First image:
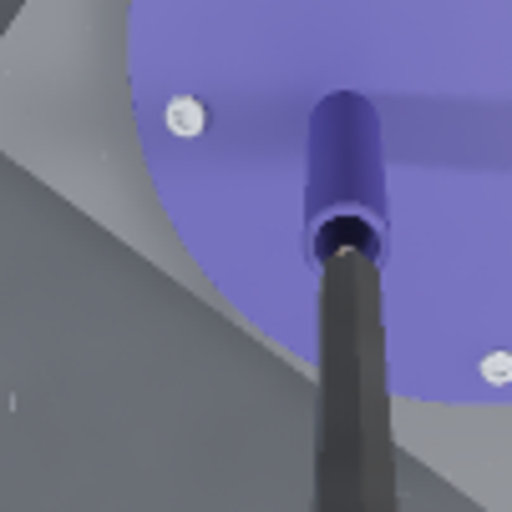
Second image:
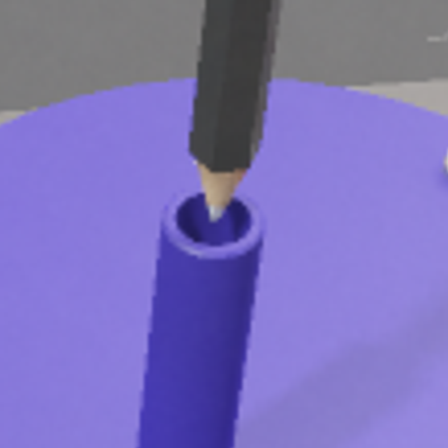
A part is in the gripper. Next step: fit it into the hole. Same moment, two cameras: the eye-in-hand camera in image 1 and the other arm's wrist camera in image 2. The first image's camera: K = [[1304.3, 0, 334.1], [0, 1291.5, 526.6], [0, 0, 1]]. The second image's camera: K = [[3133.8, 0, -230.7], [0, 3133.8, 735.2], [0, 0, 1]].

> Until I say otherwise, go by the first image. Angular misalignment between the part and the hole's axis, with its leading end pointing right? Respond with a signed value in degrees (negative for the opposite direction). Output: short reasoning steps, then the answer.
Leading end at [348, 247]
50 mm back along its center line: [353, 464]
If it were straight, that would be at [352, 463]
The difference has a component of 0.3 px right
At about 11.38 px/mm, that's 0.3 / 11.38 = 0.0 mm
Its back end leans asin(0.0 / 50) = 0° that way
=> 0
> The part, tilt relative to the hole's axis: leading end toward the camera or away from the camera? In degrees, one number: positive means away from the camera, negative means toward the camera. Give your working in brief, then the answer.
If it were straight, the part would be seen about 22° from end-on
It's seen about 22° from end-on
Its back end leans 22 - 22 = 0°
=> 0
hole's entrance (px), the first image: [346, 246]
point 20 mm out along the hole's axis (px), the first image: [348, 317]
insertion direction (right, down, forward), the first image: [0.00, -0.56, 0.83]
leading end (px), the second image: [215, 217]
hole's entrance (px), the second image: [213, 218]
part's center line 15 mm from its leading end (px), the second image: [229, 106]
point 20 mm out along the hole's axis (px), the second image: [232, 69]
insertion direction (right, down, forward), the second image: [0.02, 0.60, 0.80]
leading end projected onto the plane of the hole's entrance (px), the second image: [215, 218]
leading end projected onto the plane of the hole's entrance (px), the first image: [348, 247]
